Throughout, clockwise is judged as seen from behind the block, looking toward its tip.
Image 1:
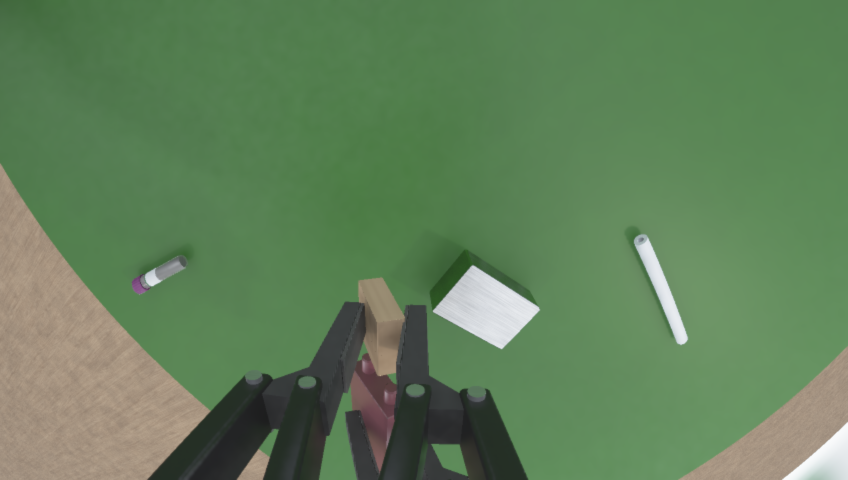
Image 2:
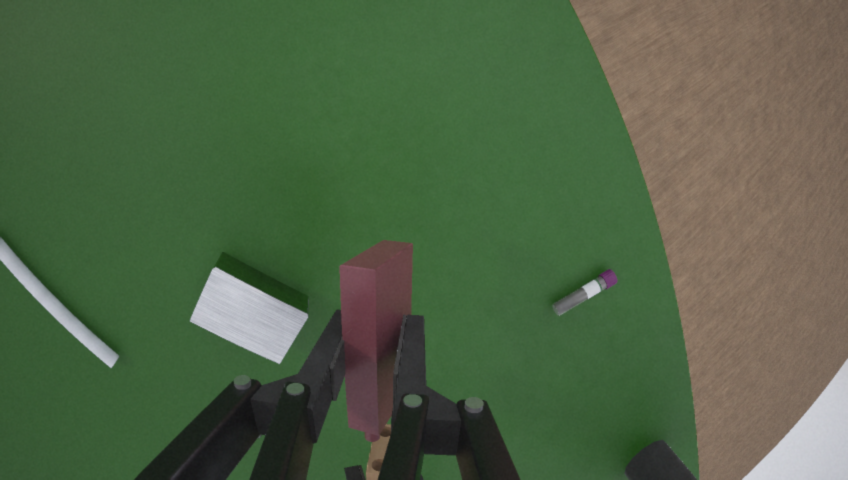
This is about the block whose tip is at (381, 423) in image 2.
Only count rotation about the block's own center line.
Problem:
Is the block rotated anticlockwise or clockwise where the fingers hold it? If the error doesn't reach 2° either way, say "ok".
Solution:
clockwise
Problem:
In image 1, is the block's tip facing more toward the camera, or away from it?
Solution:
toward
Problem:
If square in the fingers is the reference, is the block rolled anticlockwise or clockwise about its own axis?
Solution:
clockwise
